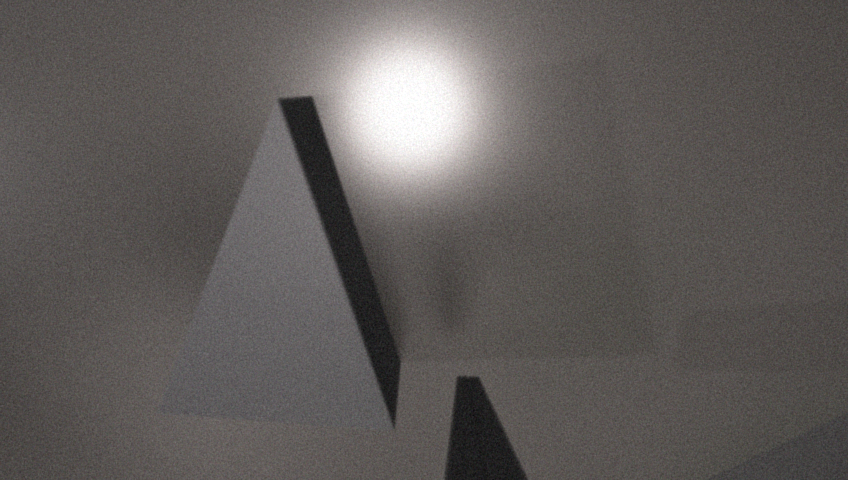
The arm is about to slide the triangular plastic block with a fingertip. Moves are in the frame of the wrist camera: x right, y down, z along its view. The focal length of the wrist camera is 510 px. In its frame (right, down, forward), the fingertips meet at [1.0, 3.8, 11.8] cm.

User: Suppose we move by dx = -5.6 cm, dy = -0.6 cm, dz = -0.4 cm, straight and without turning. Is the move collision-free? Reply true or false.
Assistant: false

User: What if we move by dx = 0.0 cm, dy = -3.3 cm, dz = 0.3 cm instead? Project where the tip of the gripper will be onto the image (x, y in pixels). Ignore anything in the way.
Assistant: [464, 261]

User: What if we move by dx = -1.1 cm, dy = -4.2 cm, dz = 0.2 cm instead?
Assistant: [417, 223]
